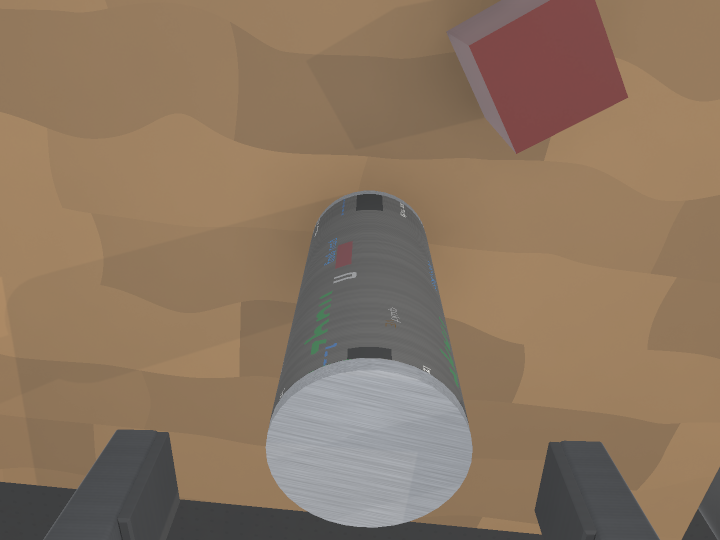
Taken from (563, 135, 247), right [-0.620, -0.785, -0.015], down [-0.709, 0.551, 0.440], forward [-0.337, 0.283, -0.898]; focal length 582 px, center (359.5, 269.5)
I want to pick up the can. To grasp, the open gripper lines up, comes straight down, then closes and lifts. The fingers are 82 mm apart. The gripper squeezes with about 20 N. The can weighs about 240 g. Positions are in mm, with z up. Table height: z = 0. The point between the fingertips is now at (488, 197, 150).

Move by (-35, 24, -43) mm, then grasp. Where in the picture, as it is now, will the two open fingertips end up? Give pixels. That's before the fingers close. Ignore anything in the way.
(240, 467) and (495, 473)

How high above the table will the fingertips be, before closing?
107 mm

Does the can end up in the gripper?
No.

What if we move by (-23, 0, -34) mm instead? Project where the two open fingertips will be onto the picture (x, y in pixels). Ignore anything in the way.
(268, 426) and (551, 433)

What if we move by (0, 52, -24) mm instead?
(73, 488) and (359, 496)
